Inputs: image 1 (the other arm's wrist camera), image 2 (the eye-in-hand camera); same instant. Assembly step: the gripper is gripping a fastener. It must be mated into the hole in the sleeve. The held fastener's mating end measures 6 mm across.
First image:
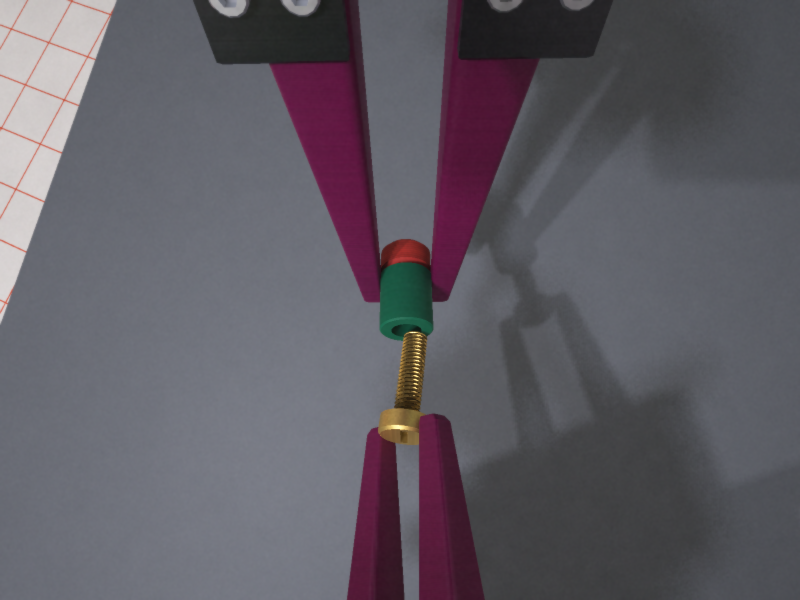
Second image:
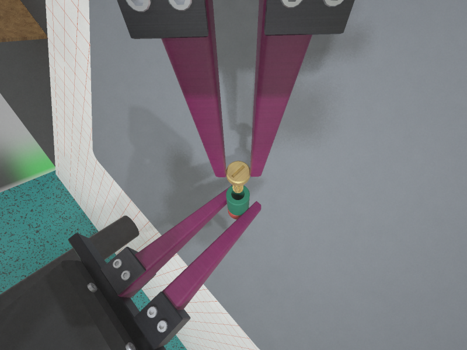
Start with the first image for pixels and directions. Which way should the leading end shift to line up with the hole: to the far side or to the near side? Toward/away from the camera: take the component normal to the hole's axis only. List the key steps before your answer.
The first image: leading end at (415, 336), hole at (406, 330)
The second image: leading end at (237, 188), hole at (237, 194)
Let g be the gap along the axis, d the offset away from the first image's camera, and s the offset to the right in the first image
s ≈ 2.2 mm
In the first image it looks 1.5 mm out along the axis: 0.91 g + 0.42 d - 0.01 s = 1.5
In the second image it looks 0.1 mm across the axis (right is positive): 0.71 d - 0.71 s = 0.1
Solving: g = 0.6 mm, d = 2.3 mm
So: near side

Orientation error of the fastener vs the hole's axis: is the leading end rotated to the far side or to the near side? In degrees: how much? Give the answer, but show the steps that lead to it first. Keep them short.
If it were straight, the fastener would be seen about 66° from end-on
It's seen about 60° from end-on
Its rear end leans 66 - 60 = 6° to the near side, so its leading end points to the far side
So: 6° to the far side

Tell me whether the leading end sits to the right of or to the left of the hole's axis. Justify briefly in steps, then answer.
Leading end at (415, 336), hole at (406, 330)
Gap along the axis ≈ 0.6 mm
Pushed straight in, it lands at (415, 334)
Its miss has a component of 9.1 px right
Scale that way ≈ 4.09 px/mm
Offset = 9.1 / 4.09 = 2.2 mm
So: right

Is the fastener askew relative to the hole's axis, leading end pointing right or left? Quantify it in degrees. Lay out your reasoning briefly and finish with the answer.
Leading end at (415, 336)
20 mm back along its center line: (406, 415)
If it were straight, that would be at (417, 418)
The difference has a component of 11.0 px left
At about 4.52 px/mm, that's 11.0 / 4.52 = 2.4 mm
Its rear end leans asin(2.4 / 20) = 7° that way, so its leading end points right
So: 7° right
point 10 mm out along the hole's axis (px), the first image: (406, 370)
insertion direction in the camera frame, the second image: [0.03, 0.51, 0.86]
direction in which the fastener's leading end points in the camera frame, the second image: [0.01, 0.37, 0.93]
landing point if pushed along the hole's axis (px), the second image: (237, 188)

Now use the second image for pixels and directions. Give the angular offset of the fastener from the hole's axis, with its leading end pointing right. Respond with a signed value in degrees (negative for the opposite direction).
-1

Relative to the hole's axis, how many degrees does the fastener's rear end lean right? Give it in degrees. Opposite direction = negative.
1
